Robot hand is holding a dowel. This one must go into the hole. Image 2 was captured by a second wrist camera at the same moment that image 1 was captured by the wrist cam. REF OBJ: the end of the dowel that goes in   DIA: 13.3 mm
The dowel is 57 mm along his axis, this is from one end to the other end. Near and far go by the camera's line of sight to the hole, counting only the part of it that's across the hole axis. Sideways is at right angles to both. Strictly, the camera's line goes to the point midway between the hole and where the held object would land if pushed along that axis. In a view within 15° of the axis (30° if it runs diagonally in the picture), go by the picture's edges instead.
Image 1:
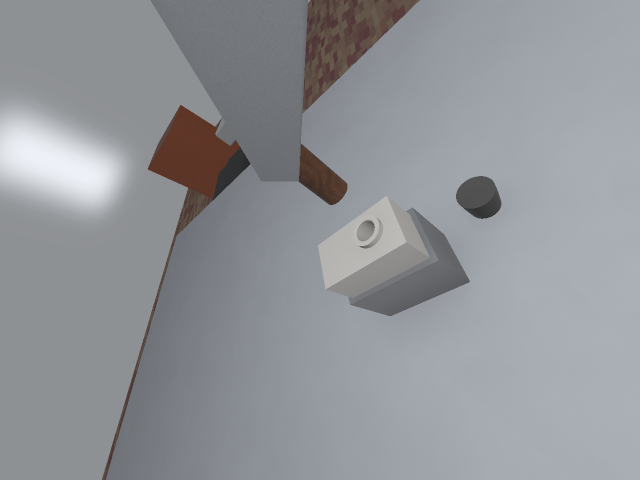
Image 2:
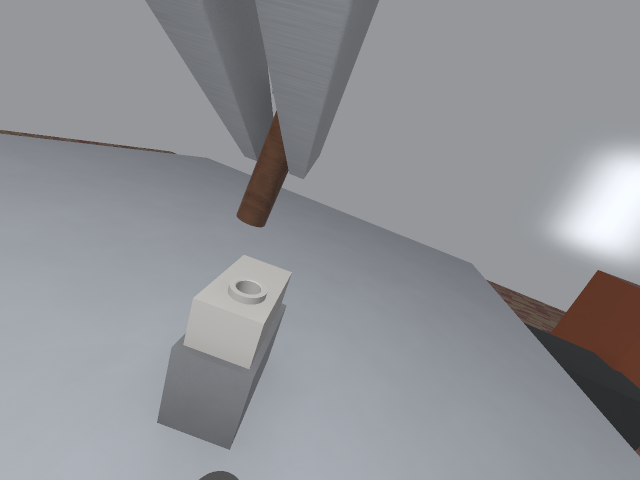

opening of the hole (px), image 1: (364, 230)
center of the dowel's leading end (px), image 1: (336, 193)
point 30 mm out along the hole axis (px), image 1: (331, 210)
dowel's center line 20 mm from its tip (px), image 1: (306, 168)
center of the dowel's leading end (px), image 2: (251, 219)
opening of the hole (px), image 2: (249, 286)
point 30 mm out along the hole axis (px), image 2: (263, 237)
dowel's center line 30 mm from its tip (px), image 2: (276, 157)
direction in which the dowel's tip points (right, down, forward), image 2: [-0.44, 0.84, 0.32]
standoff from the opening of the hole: 40.8 mm
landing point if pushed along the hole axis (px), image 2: (231, 295)
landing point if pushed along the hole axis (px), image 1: (383, 224)

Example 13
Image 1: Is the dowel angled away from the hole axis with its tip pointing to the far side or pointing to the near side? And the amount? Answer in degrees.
near side, 6 deg

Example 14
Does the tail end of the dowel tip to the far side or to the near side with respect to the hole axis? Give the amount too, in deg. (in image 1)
far side, 6 deg

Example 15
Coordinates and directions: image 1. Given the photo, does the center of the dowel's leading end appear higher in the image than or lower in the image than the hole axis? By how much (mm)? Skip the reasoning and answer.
higher, 8.8 mm

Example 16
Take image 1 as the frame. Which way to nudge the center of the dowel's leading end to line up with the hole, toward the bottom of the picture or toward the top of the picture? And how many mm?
down, 8.8 mm

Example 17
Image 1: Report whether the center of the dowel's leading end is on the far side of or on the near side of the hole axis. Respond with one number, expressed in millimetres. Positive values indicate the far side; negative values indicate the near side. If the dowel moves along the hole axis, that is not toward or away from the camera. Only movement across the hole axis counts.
-10.2

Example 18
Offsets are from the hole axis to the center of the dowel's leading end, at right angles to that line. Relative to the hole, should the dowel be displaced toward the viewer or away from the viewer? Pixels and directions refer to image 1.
Away from the viewer

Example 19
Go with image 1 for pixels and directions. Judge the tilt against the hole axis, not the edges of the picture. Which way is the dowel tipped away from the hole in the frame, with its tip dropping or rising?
dropping

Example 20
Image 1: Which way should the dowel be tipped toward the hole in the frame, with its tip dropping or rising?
rising

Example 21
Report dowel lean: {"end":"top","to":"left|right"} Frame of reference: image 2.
{"end":"top","to":"right"}

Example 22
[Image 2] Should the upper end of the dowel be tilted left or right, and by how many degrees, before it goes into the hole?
Left, 7 degrees
